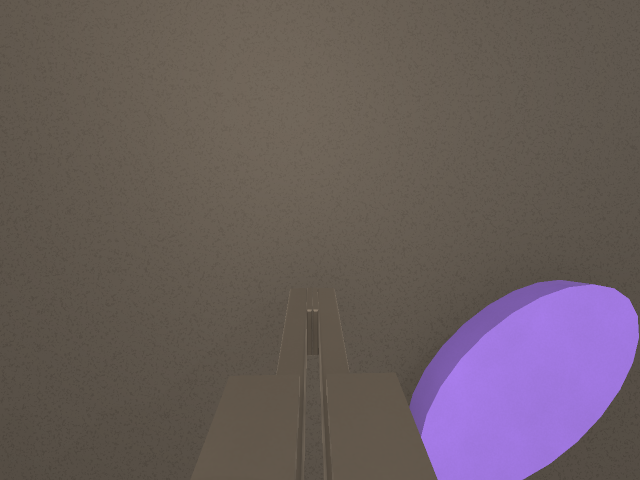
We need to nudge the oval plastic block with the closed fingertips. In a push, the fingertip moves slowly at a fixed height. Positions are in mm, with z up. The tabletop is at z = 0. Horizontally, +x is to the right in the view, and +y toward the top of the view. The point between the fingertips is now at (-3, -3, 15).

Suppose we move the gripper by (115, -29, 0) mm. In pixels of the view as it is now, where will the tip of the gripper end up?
(549, 365)

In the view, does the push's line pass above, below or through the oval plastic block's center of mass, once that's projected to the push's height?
Above it

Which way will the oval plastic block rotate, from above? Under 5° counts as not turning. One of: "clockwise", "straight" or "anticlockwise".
clockwise

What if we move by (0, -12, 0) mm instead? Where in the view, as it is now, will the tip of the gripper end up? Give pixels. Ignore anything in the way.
(312, 332)

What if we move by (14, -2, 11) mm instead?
(343, 317)

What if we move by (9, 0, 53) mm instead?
(342, 342)
